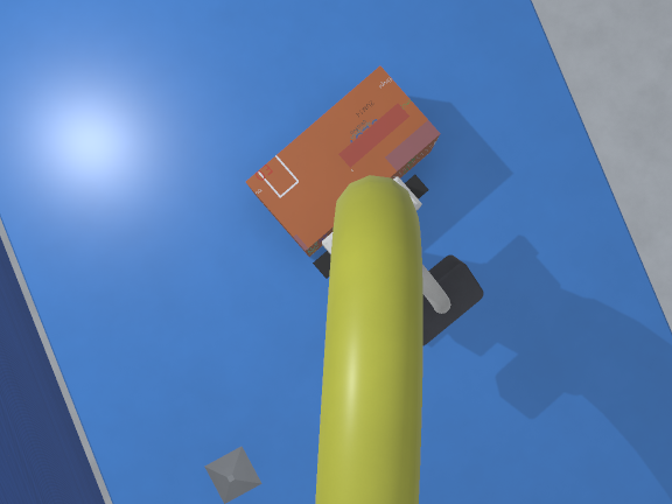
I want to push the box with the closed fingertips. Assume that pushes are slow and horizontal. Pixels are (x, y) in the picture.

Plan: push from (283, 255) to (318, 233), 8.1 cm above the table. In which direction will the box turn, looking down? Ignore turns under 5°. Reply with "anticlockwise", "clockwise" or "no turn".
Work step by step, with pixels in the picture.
In the picture, it goes mostly right.
The center of mass is at (343, 166). Projected to the push's height, it's at (343, 159).
The push's line passes below the center of mass.
Pushing right, below the center of mass, turns it counterclockwise.
Answer: anticlockwise
